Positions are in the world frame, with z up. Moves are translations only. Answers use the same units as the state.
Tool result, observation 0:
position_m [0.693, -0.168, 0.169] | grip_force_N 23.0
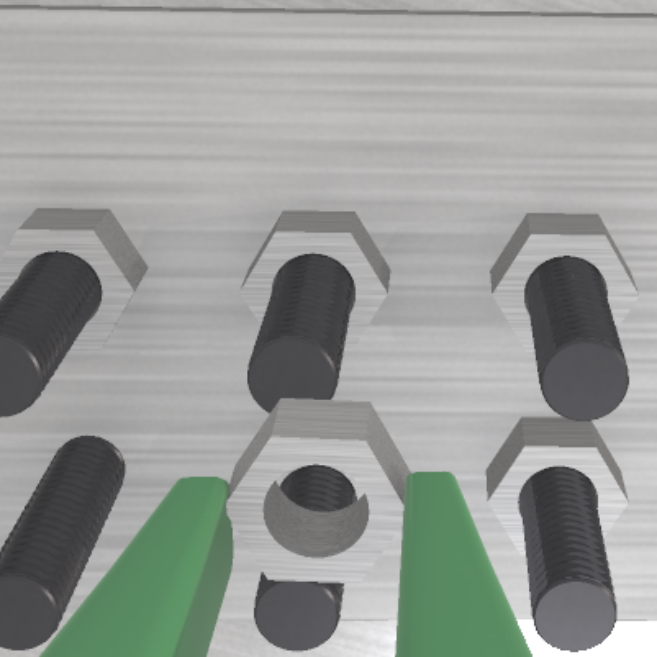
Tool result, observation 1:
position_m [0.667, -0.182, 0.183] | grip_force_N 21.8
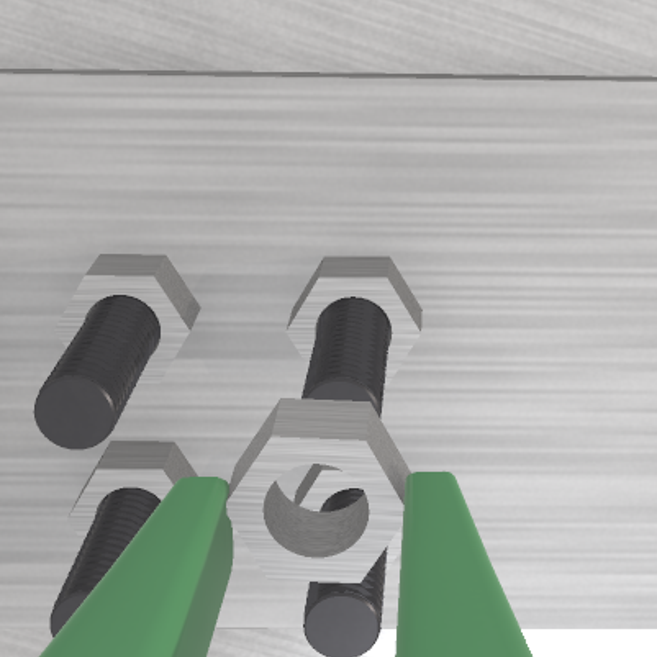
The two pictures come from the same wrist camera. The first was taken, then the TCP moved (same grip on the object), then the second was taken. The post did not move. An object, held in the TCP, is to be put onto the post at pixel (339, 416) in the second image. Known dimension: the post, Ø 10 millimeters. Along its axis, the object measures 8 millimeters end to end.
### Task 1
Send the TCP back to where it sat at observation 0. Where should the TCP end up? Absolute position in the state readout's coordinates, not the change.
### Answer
[0.693, -0.168, 0.169]
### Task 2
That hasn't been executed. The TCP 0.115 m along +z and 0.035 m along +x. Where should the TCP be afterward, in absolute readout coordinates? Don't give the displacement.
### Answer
[0.702, -0.182, 0.298]
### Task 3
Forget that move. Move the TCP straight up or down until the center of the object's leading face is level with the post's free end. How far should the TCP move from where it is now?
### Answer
[0.000, 0.000, -0.018]
